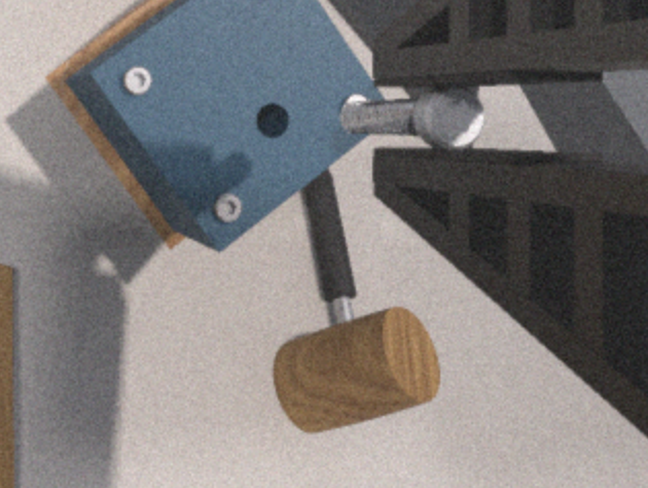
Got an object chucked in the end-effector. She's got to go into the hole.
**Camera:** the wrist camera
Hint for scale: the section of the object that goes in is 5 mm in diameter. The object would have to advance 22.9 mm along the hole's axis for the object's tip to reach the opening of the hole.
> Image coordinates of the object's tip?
[354, 117]
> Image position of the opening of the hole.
[272, 120]
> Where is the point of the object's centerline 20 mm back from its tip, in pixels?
[417, 117]
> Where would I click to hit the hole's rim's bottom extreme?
[272, 138]
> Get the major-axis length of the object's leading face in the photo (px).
33
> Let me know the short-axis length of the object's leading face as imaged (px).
30
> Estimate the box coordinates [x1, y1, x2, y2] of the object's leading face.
[339, 101, 369, 133]
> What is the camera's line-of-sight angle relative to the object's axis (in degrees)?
23
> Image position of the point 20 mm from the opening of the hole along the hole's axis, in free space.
[316, 121]
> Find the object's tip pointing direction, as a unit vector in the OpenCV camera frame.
[-0.21, 0.00, 0.98]
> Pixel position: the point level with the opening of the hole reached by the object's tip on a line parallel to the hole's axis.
[300, 117]
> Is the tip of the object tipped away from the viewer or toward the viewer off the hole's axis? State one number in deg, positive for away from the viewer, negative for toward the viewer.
0
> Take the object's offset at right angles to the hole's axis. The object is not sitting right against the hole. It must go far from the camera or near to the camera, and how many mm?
Near to the camera, by 4.9 mm.
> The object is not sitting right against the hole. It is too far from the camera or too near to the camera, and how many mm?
Too far from the camera, by 4.9 mm.
